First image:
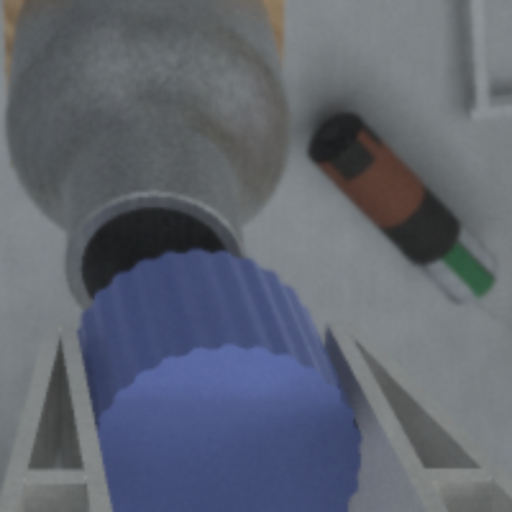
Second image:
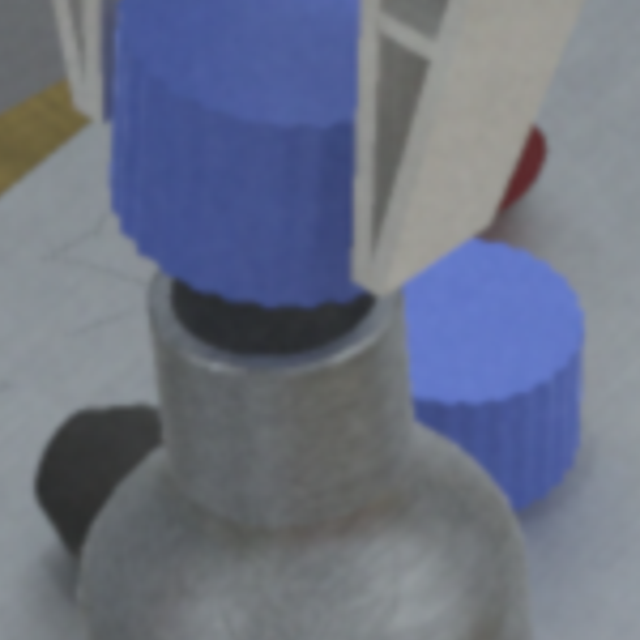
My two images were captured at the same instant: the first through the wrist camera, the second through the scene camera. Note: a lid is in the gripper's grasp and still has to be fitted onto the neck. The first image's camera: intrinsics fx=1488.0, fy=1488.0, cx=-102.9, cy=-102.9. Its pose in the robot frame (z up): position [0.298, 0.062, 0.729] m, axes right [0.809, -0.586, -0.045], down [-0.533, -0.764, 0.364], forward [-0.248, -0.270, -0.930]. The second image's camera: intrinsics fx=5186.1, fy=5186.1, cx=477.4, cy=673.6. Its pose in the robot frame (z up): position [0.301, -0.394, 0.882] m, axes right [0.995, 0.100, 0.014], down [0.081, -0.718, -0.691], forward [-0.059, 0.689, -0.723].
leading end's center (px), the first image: [193, 358]
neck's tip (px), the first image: [155, 270]
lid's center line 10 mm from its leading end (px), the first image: [208, 409]
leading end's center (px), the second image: [278, 197]
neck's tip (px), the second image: [274, 289]
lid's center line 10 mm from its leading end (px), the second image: [285, 108]
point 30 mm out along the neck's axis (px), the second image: [248, 21]
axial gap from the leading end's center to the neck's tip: 14 mm
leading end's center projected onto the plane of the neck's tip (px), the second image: [290, 320]
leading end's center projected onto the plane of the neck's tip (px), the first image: [186, 288]
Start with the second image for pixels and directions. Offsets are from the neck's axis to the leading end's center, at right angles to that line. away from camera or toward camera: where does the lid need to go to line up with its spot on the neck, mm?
away from camera, 5 mm
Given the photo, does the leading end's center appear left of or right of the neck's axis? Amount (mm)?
1 mm right
